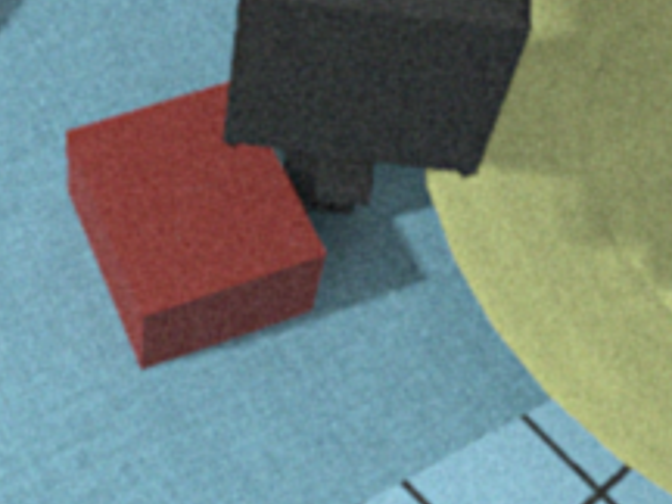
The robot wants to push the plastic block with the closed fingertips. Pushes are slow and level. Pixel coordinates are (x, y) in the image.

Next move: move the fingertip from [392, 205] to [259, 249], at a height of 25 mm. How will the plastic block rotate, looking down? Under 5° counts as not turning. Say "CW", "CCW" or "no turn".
CW

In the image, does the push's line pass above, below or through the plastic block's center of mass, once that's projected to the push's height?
Below it

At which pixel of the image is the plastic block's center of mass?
[189, 221]

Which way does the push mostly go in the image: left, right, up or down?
left
